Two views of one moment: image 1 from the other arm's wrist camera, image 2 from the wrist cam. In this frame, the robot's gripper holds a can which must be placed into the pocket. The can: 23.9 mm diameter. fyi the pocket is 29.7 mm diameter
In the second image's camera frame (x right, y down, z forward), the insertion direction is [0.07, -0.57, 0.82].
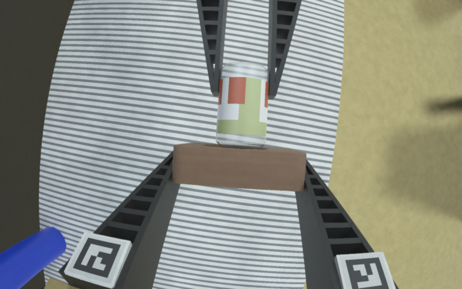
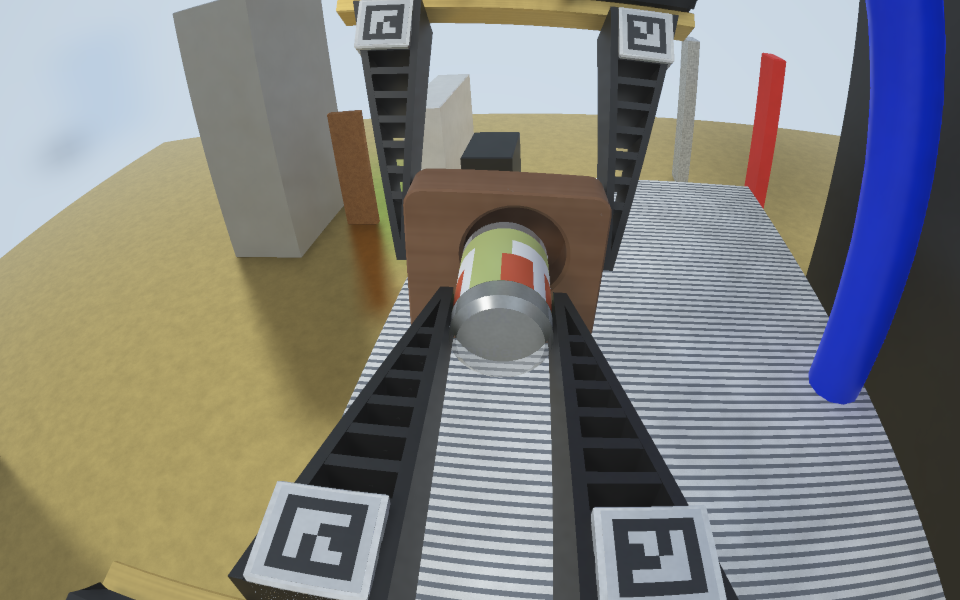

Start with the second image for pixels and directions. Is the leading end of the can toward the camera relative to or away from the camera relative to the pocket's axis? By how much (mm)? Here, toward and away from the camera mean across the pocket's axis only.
0.0 mm
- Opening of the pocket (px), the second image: (514, 256)
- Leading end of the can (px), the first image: (240, 146)
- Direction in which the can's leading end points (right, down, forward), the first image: [-0.06, 1.00, 0.03]
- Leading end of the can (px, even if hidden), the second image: (505, 256)
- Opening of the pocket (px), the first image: (234, 146)
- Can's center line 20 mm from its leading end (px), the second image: (503, 296)
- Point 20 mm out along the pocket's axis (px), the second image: (513, 296)
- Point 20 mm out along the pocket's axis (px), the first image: (237, 105)
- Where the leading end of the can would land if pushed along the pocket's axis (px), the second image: (505, 256)
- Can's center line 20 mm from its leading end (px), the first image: (242, 105)
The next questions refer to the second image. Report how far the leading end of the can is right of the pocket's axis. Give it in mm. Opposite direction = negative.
-2.7
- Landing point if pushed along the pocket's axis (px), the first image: (240, 147)
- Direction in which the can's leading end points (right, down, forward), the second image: [0.07, -0.57, 0.82]
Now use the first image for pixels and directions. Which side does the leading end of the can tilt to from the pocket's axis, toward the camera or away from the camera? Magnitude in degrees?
0.0°
